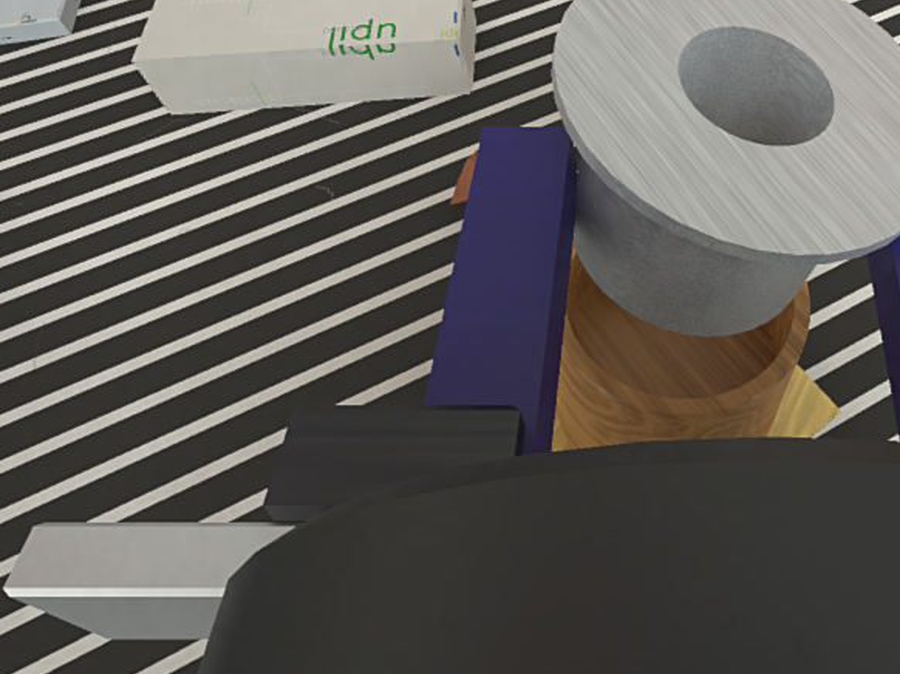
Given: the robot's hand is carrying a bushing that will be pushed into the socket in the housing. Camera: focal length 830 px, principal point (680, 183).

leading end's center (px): (691, 226)
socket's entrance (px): (680, 291)
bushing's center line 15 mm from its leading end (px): (721, 161)
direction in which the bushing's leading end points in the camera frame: [-0.25, 0.61, 0.76]
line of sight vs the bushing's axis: 39 deg
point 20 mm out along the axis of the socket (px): (691, 218)
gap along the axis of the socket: 20 mm
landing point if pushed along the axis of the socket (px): (680, 299)
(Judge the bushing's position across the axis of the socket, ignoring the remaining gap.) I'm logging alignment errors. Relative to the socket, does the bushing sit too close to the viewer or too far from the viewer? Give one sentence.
It sits too close to the viewer.
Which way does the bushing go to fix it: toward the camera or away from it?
Away from the camera, 1 mm.
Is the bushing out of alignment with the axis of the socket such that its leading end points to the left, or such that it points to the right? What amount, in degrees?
10 deg left
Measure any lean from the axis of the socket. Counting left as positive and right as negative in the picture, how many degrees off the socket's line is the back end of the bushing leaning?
-10°
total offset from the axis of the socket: 1 mm
